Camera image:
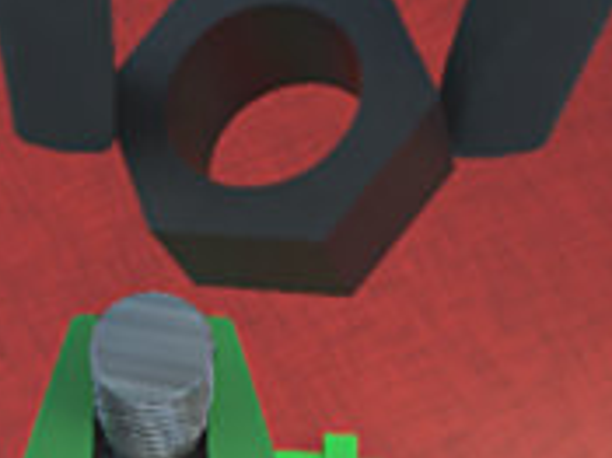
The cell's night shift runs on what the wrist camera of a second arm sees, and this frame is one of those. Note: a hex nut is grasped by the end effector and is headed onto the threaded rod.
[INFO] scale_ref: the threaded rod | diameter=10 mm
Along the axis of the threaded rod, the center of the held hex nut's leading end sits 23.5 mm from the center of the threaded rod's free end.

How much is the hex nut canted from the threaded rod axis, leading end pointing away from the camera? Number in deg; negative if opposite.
+10
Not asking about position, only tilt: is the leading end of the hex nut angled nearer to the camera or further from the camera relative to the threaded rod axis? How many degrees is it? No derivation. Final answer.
further, 10°
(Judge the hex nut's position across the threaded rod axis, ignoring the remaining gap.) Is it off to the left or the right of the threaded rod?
right
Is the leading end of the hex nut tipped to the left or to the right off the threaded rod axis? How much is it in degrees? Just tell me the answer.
right, 18°
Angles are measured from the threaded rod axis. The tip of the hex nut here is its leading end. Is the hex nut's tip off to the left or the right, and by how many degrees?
The right, 18°
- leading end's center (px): (296, 165)
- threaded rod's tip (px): (152, 344)
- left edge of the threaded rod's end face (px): (90, 338)
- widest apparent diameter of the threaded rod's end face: 125 px
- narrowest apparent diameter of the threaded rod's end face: 111 px
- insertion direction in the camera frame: [-0.01, 0.42, 0.91]
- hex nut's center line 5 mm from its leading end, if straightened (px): (306, 111)
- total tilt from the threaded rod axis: 21°
